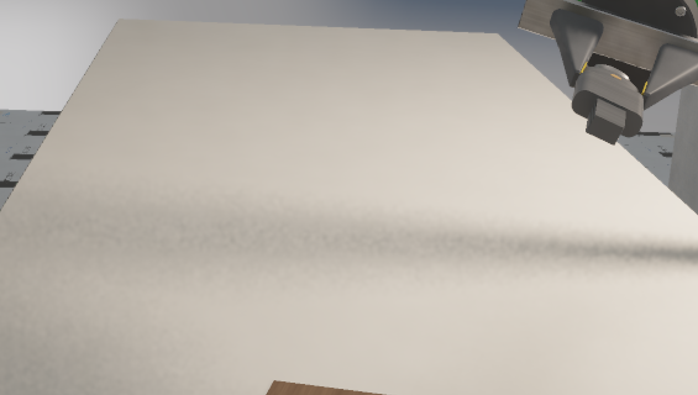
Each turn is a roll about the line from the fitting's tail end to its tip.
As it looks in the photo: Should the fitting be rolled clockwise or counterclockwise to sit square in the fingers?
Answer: counterclockwise
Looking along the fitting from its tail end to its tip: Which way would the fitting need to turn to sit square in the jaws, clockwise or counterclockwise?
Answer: clockwise
